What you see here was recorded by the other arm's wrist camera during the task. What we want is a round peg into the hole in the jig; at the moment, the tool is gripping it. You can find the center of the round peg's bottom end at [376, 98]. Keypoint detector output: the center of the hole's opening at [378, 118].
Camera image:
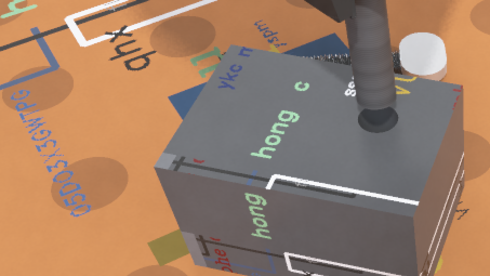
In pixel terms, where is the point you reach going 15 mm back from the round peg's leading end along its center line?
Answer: [368, 33]

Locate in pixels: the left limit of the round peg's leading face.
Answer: [356, 100]

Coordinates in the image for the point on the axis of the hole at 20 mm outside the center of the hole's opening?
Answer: [369, 42]

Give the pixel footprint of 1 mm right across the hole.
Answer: 4.7

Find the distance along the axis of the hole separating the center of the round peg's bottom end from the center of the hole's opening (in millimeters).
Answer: 4.5

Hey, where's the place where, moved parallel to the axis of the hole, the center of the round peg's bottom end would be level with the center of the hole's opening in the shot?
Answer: [378, 114]

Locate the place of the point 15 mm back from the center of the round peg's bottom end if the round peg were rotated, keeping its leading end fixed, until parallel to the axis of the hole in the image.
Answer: [369, 40]

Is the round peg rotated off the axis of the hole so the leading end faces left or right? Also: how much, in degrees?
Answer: 1° right

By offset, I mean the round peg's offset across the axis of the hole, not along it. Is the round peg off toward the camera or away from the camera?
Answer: away from the camera

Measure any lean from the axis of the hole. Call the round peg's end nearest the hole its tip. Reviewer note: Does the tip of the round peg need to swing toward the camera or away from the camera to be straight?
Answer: The tip needs to swing 9° away from the camera.

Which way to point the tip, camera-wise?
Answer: Away from the camera.
